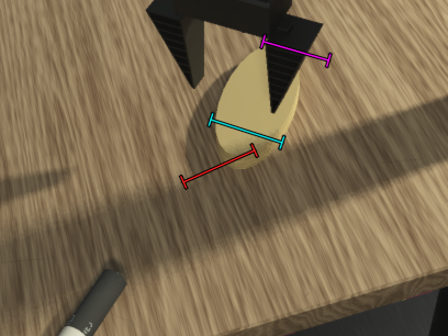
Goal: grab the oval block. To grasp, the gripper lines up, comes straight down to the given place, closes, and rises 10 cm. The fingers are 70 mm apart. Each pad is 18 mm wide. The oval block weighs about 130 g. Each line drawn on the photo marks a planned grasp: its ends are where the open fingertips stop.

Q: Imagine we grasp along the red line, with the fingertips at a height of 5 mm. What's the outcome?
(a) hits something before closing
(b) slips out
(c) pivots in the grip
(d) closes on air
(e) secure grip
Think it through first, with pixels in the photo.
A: Open fingertips: [183, 182] and [254, 150]
Way in: a finger hits the oval block at [249, 134].
Answer: a
